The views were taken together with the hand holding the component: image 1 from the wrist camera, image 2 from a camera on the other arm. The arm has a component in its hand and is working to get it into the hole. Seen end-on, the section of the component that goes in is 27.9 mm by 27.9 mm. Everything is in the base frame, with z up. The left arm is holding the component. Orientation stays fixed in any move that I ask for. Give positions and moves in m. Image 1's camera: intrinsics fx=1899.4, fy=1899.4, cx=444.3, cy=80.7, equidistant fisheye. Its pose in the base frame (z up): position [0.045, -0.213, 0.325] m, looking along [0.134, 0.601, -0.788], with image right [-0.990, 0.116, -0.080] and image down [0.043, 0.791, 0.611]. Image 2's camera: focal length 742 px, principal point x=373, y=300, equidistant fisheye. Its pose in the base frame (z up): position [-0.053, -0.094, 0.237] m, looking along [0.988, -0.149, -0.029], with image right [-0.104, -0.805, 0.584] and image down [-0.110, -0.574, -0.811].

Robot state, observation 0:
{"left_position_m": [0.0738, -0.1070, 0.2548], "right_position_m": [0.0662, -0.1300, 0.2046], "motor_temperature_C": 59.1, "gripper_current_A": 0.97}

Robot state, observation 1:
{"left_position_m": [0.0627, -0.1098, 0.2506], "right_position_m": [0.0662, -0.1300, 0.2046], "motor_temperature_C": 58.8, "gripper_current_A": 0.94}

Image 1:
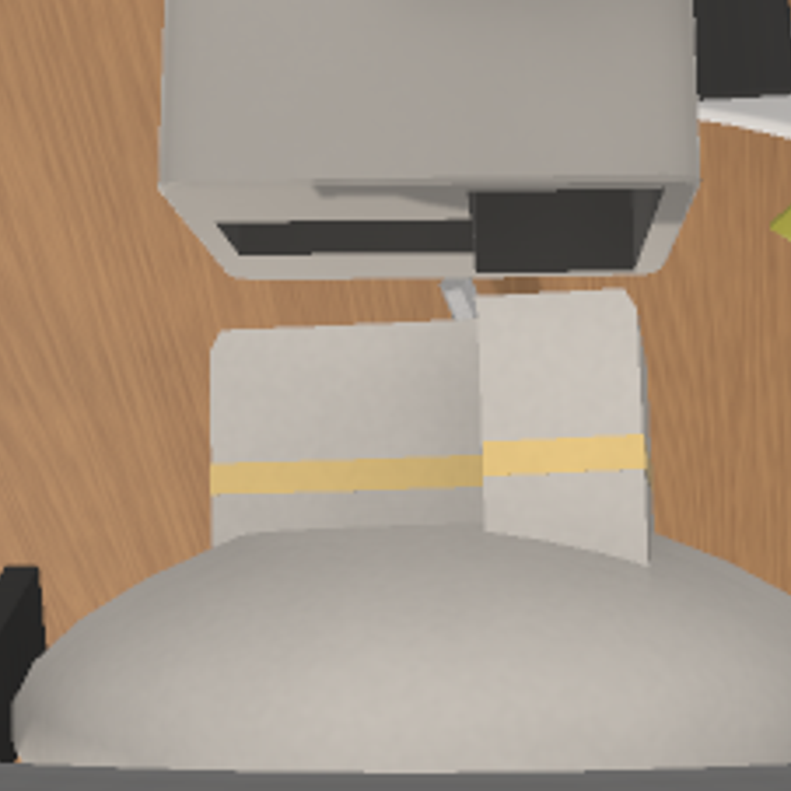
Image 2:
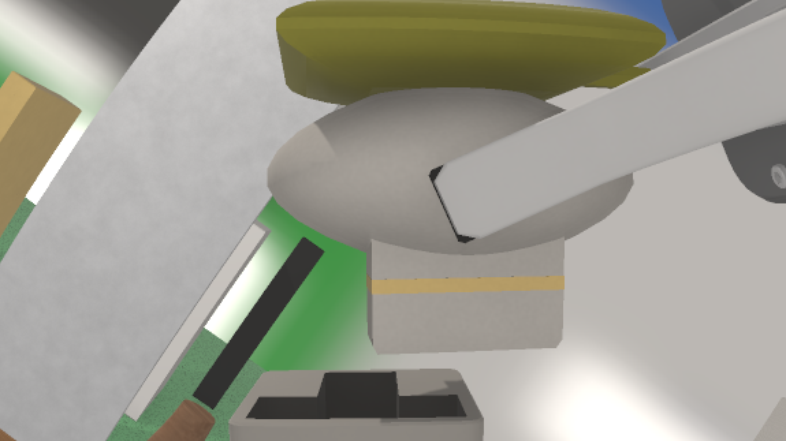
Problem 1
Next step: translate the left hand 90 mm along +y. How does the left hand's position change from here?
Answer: [0.0000, 0.0900, 0.0000]
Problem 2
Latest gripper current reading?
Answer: 0.94 A
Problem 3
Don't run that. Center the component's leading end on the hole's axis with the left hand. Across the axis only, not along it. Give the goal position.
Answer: [0.0645, -0.0977, 0.2416]
